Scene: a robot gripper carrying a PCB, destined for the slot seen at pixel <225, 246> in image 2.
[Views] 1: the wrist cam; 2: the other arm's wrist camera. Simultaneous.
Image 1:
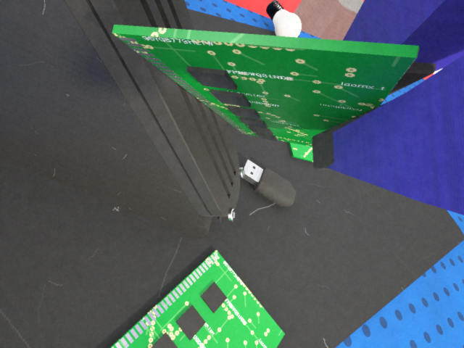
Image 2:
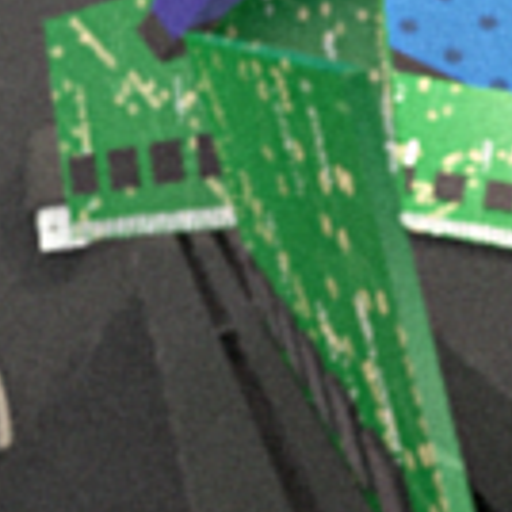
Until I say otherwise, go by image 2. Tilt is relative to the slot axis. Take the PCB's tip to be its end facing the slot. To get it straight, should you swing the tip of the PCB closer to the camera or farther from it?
farther
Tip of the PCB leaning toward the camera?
Yes
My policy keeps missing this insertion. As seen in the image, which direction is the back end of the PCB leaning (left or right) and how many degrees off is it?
Right, 9.5 degrees
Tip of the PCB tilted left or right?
Left
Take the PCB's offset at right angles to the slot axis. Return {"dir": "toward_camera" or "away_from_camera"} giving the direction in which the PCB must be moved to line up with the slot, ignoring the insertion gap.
{"dir": "toward_camera"}
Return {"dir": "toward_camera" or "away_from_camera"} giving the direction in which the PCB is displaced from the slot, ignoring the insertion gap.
{"dir": "away_from_camera"}
